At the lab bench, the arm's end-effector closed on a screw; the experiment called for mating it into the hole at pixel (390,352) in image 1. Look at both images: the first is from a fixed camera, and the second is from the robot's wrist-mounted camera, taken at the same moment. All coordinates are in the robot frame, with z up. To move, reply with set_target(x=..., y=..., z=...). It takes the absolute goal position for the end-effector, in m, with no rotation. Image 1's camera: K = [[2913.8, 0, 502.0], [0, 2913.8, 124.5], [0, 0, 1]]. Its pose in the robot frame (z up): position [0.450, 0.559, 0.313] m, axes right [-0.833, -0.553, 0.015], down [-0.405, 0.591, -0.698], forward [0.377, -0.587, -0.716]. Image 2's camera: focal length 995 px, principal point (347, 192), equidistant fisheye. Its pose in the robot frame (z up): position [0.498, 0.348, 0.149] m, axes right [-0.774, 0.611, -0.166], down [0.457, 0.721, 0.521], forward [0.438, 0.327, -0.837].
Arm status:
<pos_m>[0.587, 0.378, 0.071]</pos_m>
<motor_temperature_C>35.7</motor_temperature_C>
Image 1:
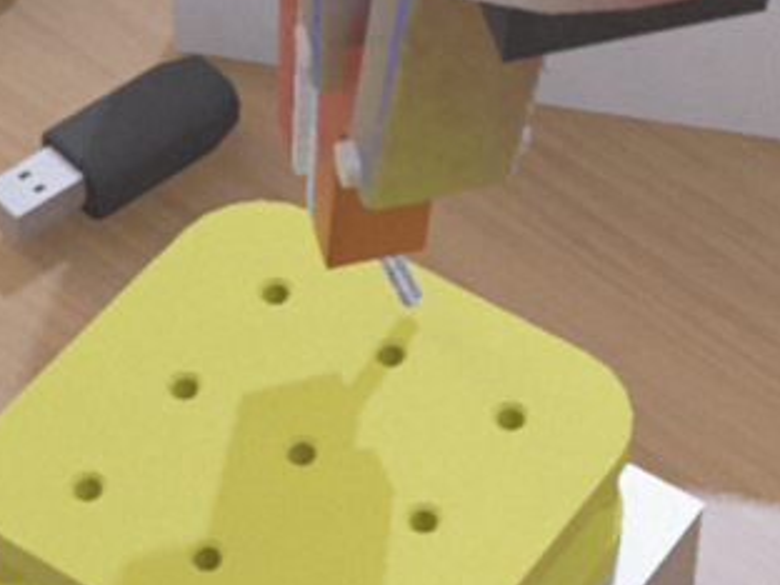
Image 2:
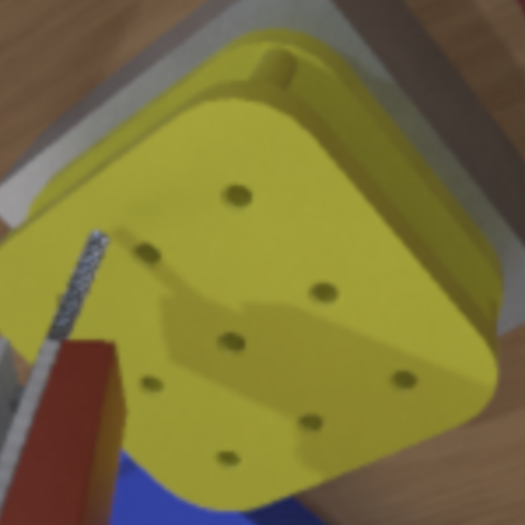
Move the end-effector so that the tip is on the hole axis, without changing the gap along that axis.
set_target(x=0.585, y=0.385, z=0.071)

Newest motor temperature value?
35.7 C
